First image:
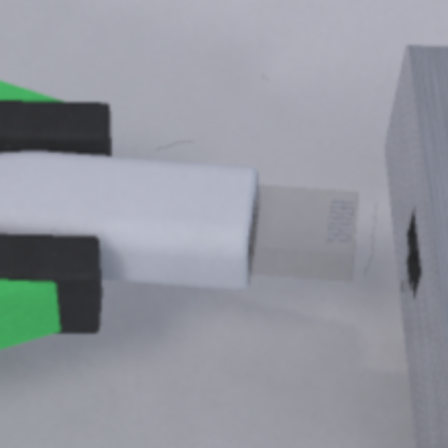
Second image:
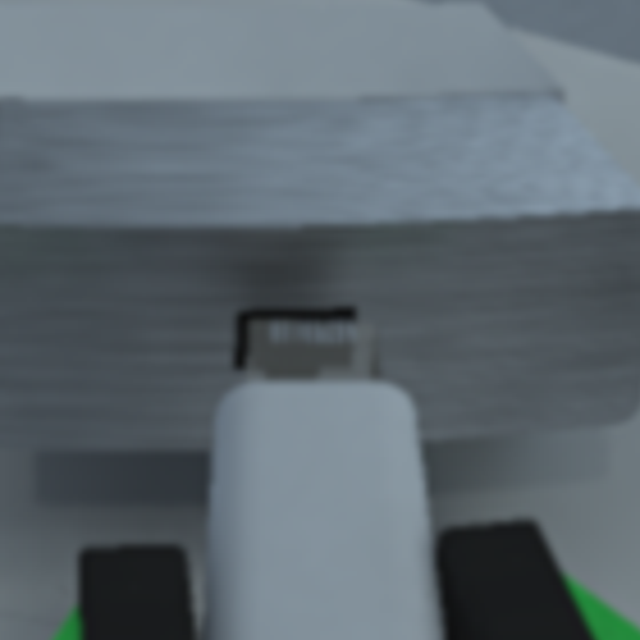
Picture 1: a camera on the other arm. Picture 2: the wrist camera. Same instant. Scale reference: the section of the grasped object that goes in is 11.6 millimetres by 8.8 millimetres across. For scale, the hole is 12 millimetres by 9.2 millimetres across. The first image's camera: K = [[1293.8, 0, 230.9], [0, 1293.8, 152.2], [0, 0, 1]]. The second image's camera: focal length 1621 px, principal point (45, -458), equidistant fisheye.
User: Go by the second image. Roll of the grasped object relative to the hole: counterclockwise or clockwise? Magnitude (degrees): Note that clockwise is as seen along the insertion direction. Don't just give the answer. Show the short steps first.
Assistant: Across its tip, its midline runs from (248, 347) to (372, 349)
Matched to the hole, that would run from (248, 346) to (372, 350)
So it's rolled about 1° counterclockwise
Answer: Counterclockwise, 1 deg

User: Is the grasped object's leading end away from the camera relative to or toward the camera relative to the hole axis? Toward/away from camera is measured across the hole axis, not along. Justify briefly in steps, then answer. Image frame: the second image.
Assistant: The second image: tip at (310, 348), hole at (295, 339)
The first image: tip at (355, 236), hole at (413, 253)
Let g be the gap along the axis, d the offset away from the second image's camera, and s the offset to the right in the second image
s ≈ 1.1 mm
In the second image it looks 1.4 mm out along the axis: 0.48 g + 0.87 d - 0.01 s = 1.4
In the first image it looks 8.4 mm out along the axis: 0.98 g + 0.1 d - 0.15 s = 8.4
Solving: g = 9.1 mm, d = -3.4 mm
Answer: Toward

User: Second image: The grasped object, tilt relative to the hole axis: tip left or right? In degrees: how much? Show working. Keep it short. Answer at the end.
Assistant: Tip at (310, 348)
30 mm back along its center line: (316, 546)
If it were straight, that would be at (367, 520)
The difference has a component of 56.3 px left
At about 13.05 px/mm, that's 56.3 / 13.05 = 4.3 mm
Its rear end leans asin(4.3 / 30) = 8° that way, so its tip points right
Answer: Right, 8 deg

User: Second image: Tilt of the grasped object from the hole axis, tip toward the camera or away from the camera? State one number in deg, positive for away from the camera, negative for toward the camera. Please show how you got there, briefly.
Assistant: Tip at (310, 348)
30 mm back along its center line: (316, 546)
If it were straight, that would be at (367, 520)
The difference has a component of 12.0 px away from the camera
At about 9.85 px/mm, that's 12.0 / 9.85 = 1.2 mm
Its rear end leans asin(1.2 / 30) = 2° that way, so its tip points toward the camera
Answer: -2
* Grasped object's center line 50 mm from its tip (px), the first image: (20, 211)
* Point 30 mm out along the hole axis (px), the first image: (211, 247)
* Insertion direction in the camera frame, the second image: [0.00, 0.01, 1.00]
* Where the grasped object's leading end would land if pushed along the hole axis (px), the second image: (296, 307)
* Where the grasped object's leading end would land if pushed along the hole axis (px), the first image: (417, 238)

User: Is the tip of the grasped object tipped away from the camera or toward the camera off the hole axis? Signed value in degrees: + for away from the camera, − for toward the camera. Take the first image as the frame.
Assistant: -8

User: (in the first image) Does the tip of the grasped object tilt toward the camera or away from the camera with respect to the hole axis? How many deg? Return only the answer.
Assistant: Toward, 8 deg
